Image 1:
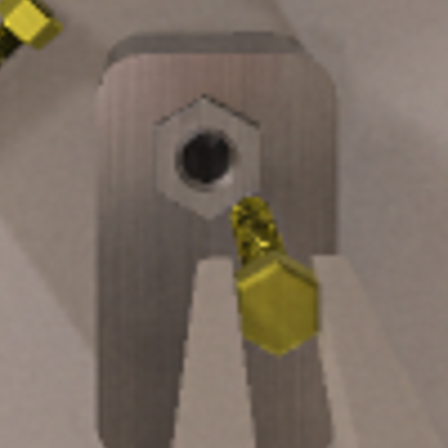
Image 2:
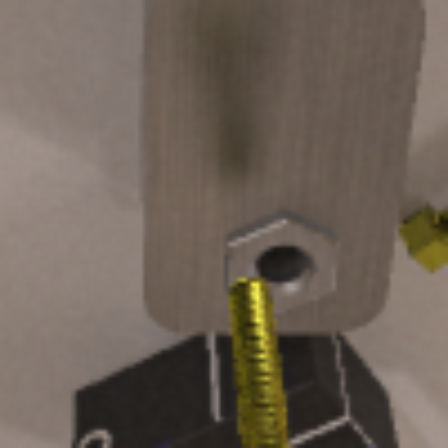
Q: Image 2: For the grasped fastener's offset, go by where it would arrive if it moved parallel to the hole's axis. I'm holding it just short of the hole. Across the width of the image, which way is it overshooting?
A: To the left.
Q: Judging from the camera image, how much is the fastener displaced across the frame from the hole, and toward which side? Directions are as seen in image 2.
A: 5 mm toward the left
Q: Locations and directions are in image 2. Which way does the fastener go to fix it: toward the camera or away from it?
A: Away from the camera, 7 mm.
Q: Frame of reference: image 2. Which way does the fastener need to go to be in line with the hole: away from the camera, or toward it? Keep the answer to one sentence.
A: It needs to go away from the camera.
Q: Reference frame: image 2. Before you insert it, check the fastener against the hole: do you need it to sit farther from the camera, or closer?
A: Farther
